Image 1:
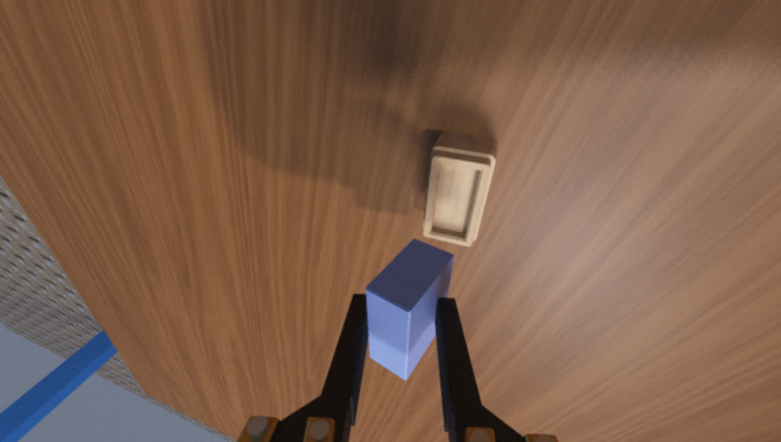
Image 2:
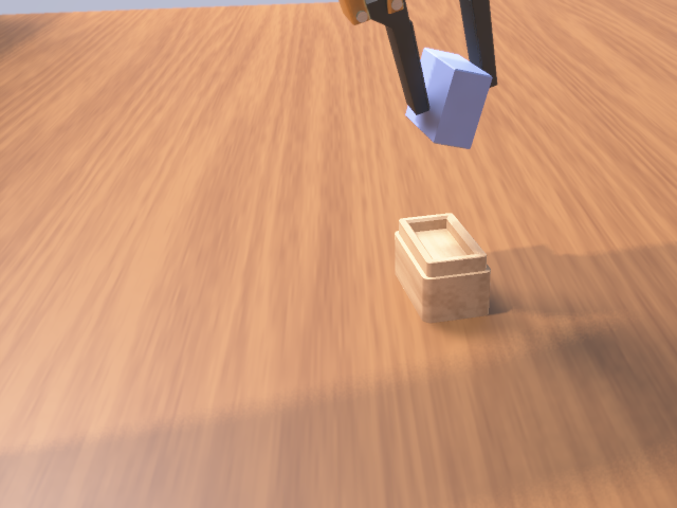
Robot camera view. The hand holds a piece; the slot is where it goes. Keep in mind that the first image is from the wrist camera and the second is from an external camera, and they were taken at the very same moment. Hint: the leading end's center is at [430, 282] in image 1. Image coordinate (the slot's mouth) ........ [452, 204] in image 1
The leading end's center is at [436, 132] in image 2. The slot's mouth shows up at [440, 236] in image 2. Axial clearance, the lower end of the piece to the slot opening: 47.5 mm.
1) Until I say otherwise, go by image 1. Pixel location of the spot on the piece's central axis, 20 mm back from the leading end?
[406, 313]

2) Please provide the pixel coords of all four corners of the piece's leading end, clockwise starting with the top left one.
[416, 239], [453, 254], [443, 320], [411, 304]

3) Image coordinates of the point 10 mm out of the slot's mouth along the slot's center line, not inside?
[449, 215]

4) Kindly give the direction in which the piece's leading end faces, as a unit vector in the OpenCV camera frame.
[0.56, -0.48, 0.68]

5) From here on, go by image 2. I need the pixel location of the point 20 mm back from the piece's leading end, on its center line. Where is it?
[448, 90]

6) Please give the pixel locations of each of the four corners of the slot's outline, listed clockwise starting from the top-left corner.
[408, 220], [446, 216], [475, 252], [434, 257]

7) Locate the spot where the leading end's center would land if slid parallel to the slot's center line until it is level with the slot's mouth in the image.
[434, 227]

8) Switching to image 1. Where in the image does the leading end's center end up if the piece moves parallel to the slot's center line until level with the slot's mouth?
[449, 221]

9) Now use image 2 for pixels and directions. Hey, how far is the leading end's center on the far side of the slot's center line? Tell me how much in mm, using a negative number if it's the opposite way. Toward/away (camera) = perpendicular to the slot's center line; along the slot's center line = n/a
+10.5

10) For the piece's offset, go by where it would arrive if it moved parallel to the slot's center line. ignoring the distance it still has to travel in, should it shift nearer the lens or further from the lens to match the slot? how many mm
nearer the lens, 10.5 mm

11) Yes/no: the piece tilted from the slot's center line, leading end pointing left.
Yes

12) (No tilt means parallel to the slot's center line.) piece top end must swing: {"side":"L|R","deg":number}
{"side":"L","deg":15.1}

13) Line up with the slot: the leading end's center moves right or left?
Right

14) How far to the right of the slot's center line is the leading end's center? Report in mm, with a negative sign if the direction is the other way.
-2.9

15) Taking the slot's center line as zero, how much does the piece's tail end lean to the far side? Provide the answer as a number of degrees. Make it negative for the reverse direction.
+4.7

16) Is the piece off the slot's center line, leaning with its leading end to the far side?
No

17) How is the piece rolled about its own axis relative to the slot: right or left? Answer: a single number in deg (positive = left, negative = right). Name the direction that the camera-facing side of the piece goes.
-2.0
